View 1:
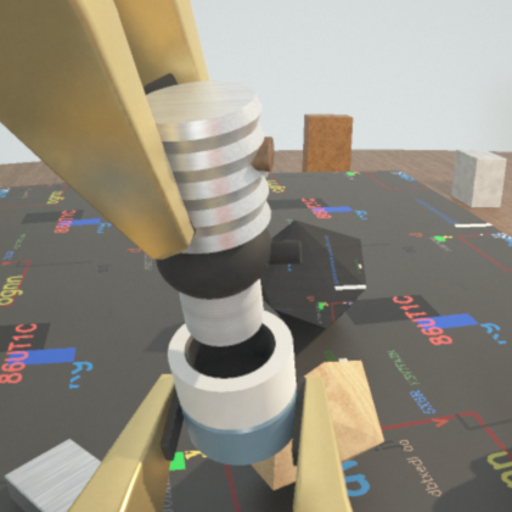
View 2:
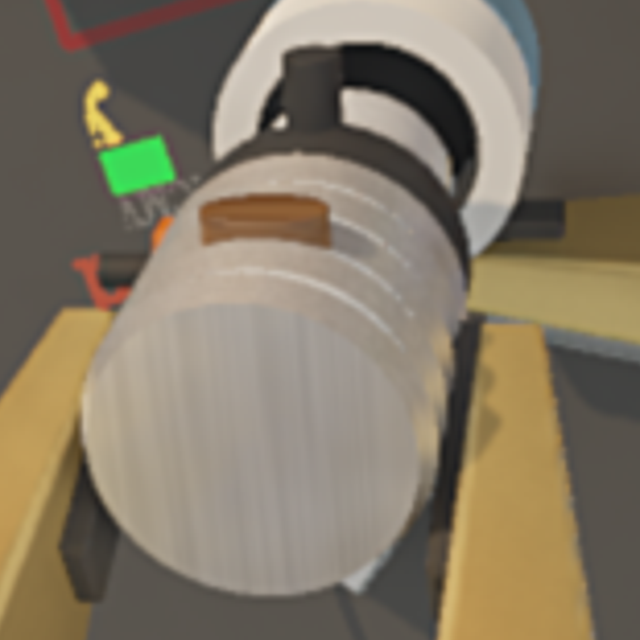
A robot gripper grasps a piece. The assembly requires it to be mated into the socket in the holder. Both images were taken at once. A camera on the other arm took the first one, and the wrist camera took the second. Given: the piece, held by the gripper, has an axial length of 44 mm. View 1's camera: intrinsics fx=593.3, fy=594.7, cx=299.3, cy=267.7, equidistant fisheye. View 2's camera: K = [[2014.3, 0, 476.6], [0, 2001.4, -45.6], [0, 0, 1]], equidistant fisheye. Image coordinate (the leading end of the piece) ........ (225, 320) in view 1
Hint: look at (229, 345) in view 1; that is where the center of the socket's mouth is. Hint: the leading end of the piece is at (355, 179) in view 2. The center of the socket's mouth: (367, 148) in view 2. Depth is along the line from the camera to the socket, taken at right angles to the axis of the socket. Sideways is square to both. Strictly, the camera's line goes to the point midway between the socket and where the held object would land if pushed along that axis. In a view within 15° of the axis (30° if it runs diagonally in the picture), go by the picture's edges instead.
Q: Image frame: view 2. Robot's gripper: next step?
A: It's lined up and straight, so push it straight in.
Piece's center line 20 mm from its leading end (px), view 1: (210, 231)
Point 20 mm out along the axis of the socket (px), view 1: (216, 262)
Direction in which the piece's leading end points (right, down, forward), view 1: [0.05, 0.82, 0.58]
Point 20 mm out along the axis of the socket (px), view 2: (328, 247)
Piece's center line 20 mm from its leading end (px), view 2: (314, 286)
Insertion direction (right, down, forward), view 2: [0.09, -0.26, 0.96]
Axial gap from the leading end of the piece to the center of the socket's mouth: 6 mm
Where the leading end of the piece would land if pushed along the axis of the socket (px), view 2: (367, 149)
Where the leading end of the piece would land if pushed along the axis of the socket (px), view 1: (229, 345)
